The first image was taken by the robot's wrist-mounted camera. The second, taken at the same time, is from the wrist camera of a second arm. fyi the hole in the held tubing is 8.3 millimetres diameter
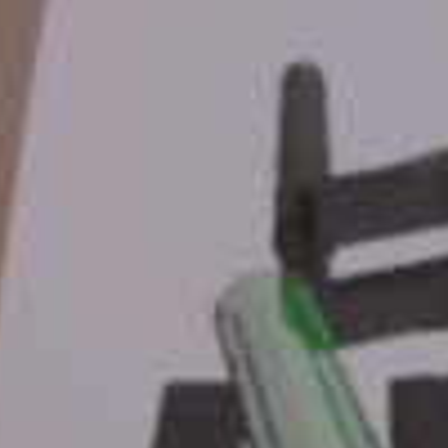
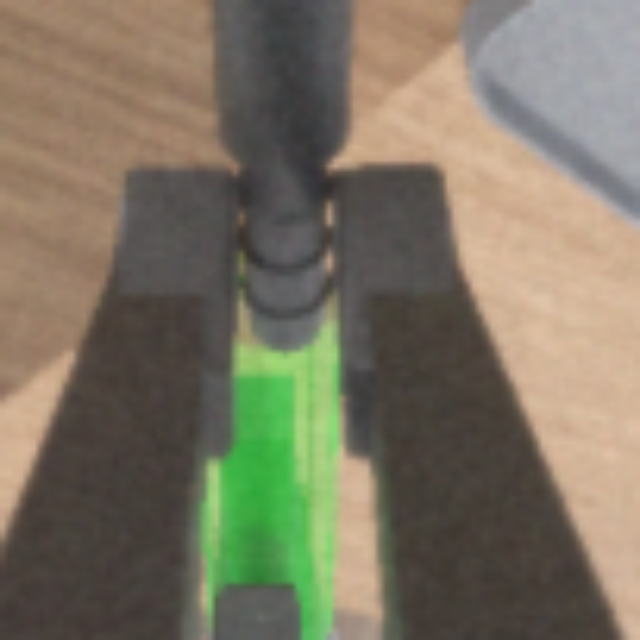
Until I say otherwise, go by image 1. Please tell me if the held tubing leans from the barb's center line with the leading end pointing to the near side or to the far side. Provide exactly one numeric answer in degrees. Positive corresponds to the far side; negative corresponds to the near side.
1
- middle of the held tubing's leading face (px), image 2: (266, 292)
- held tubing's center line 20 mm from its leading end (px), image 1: (287, 379)
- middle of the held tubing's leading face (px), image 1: (263, 314)
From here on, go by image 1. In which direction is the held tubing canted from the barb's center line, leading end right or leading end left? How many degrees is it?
10° left
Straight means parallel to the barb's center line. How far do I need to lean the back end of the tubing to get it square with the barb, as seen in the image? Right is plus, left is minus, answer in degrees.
-10°
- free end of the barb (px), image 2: (286, 324)
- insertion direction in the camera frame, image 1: [-0.04, -0.29, 0.96]
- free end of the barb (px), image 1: (305, 315)
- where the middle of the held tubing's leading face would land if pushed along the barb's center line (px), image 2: (266, 272)
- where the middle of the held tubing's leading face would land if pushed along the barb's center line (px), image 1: (264, 305)
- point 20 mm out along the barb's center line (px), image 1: (306, 383)
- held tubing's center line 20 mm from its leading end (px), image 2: (268, 433)
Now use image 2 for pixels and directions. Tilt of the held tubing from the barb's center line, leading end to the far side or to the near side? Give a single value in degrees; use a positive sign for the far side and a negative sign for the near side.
10
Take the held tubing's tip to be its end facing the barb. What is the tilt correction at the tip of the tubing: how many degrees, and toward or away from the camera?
10° toward the camera
